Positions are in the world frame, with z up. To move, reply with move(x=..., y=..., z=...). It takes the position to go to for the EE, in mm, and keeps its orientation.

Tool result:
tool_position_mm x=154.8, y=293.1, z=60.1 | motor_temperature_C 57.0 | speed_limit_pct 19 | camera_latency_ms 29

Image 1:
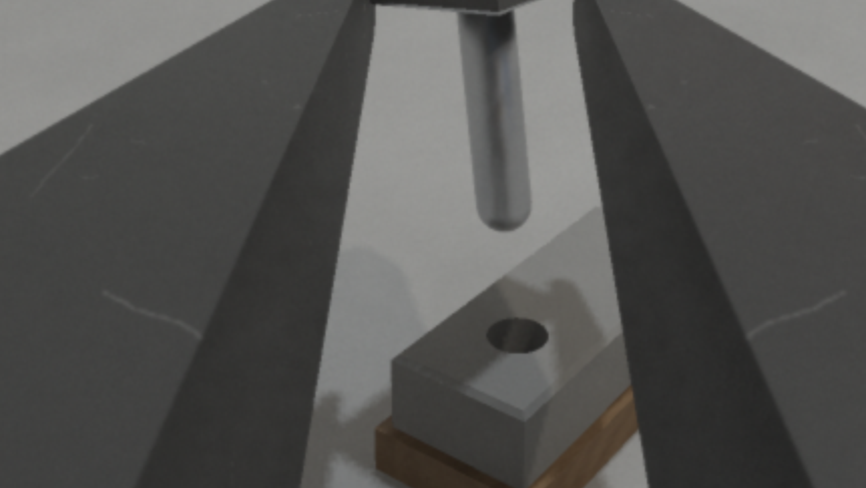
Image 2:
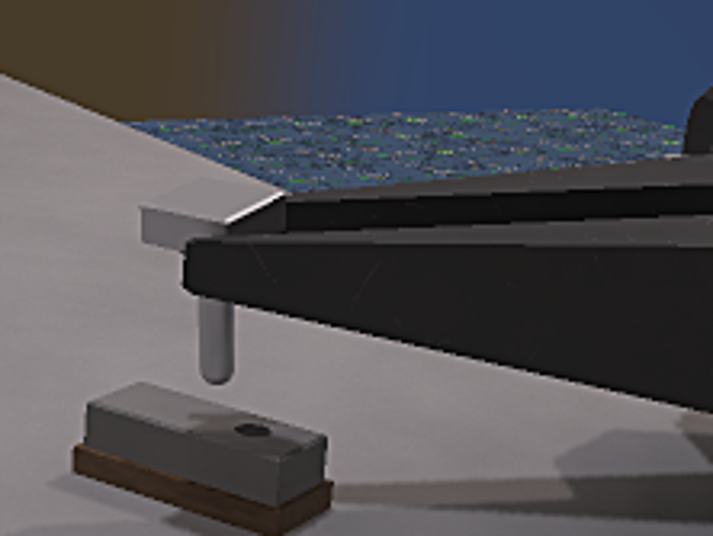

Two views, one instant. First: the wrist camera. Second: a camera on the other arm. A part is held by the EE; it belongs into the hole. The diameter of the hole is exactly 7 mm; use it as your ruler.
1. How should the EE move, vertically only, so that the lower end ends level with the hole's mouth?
move(x=154.8, y=293.1, z=51.0)
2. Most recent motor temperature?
57.0 C
